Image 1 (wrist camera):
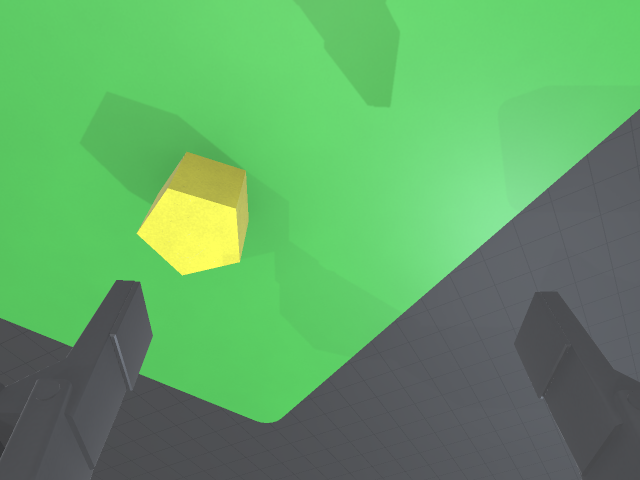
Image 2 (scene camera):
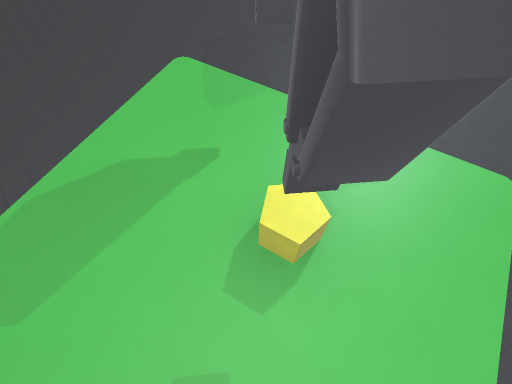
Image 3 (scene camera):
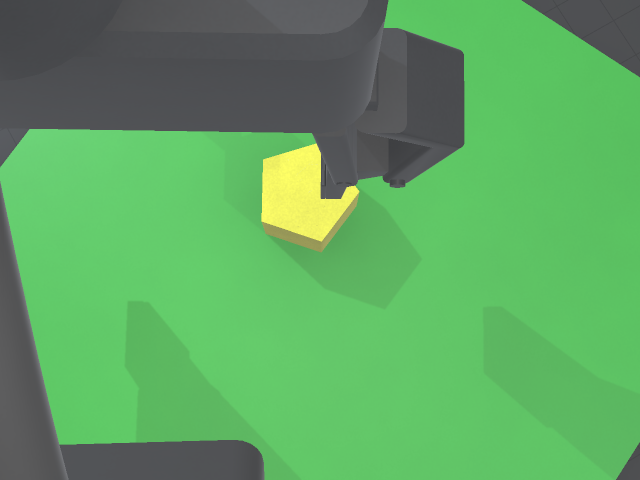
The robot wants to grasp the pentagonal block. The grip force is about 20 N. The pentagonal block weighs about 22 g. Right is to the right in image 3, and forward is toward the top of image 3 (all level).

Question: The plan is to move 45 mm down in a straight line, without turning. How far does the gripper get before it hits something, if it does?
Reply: About 37 mm
